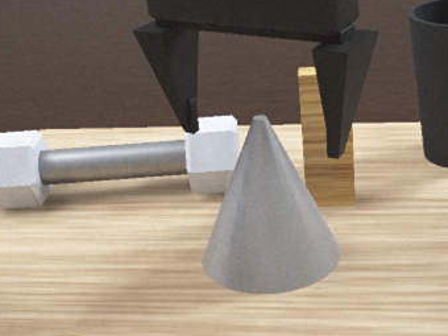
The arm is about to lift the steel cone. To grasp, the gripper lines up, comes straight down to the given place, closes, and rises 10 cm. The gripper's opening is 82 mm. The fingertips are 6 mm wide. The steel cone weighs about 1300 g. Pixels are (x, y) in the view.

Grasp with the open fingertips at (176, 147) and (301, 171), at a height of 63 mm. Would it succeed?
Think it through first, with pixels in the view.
Way in: clear.
The fingers overlap it by 18 mm from their tips.
They meet a corner or a slope.
That's too steep for friction to hold.
Answer: No.
